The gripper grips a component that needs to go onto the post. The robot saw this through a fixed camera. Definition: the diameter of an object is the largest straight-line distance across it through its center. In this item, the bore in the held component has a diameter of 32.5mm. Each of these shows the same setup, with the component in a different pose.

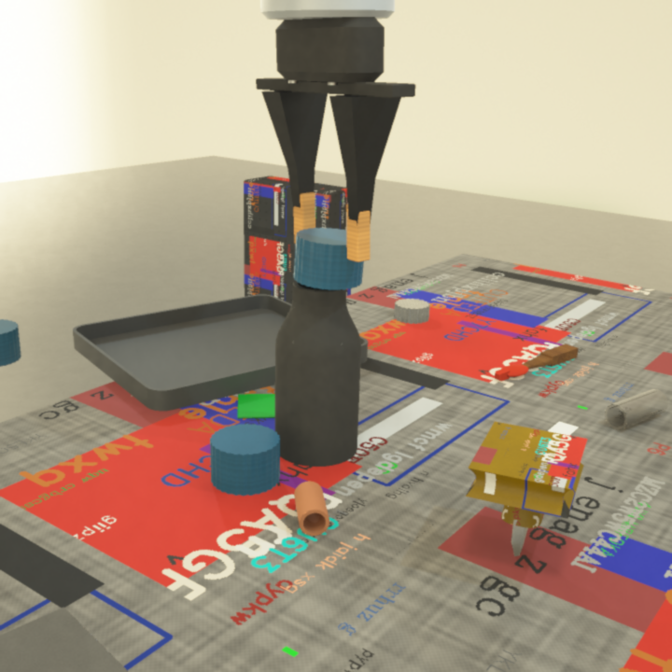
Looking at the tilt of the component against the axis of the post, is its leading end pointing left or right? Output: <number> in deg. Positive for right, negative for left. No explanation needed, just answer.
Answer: -2.9

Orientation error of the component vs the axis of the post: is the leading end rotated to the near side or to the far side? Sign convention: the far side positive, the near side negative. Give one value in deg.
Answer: 0.9
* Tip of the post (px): (319, 283)
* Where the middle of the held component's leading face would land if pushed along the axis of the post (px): (327, 286)

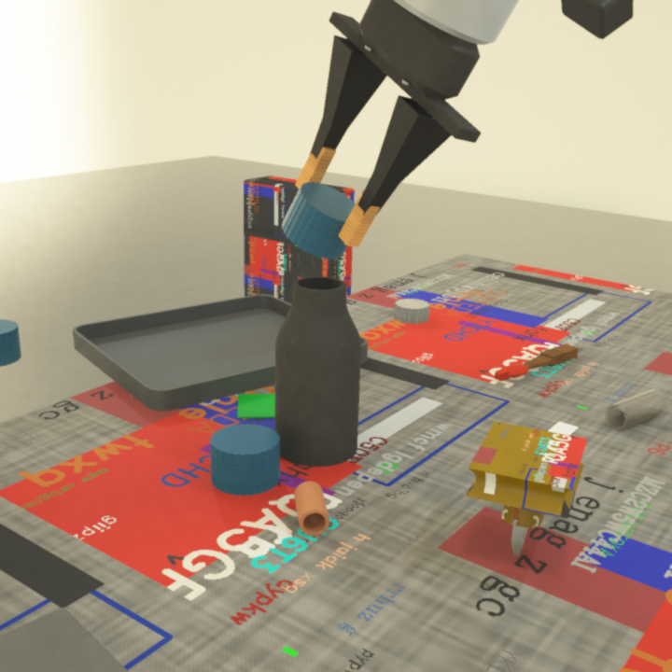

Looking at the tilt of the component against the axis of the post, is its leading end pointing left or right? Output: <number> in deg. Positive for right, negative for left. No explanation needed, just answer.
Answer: -24.0

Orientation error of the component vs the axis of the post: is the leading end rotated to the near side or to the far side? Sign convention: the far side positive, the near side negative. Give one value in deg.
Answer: 14.8
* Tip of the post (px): (319, 283)
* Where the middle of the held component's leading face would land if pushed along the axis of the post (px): (312, 280)

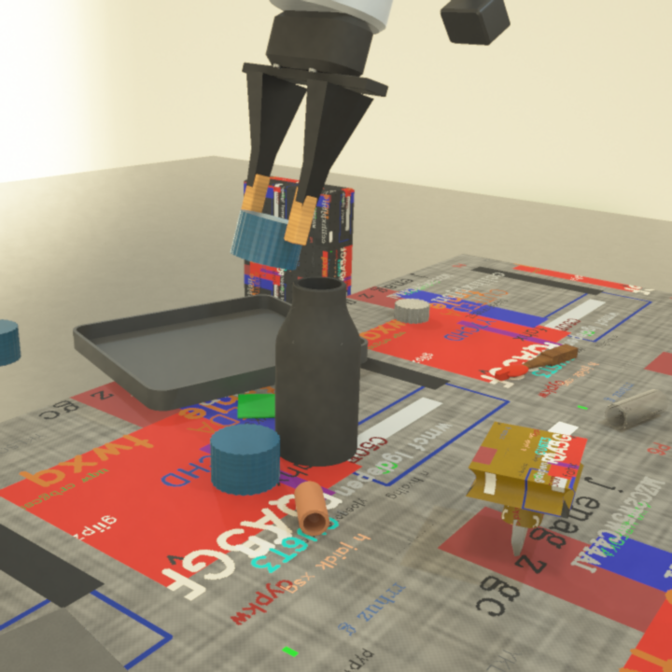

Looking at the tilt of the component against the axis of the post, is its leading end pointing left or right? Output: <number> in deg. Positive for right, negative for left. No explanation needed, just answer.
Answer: -13.7

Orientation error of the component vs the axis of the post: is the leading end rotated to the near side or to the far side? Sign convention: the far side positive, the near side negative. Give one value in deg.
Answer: -8.1
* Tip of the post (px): (319, 283)
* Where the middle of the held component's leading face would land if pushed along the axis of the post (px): (263, 278)

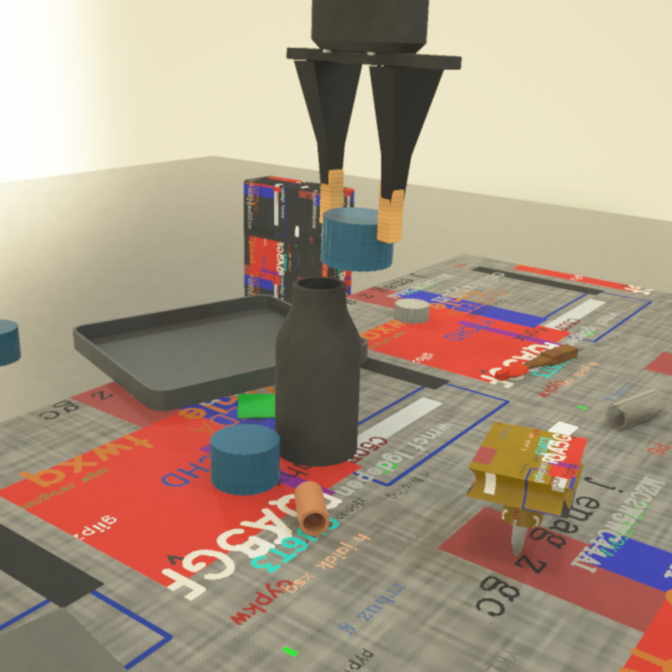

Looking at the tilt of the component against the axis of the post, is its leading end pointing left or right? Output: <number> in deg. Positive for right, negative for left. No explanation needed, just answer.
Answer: -1.3

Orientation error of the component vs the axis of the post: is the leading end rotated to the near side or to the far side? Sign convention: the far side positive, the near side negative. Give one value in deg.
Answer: 2.0
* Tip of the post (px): (319, 283)
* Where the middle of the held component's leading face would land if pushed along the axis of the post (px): (355, 296)

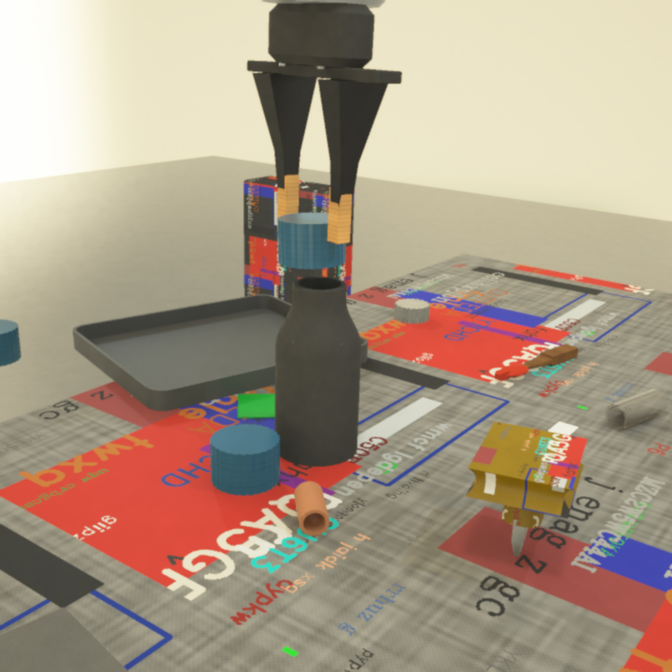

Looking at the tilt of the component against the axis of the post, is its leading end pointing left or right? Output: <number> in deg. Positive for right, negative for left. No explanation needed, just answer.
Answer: 1.8

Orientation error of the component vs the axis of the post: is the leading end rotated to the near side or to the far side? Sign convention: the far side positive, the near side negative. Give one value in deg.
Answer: -1.8
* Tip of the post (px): (319, 283)
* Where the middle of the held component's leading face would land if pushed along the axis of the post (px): (311, 280)
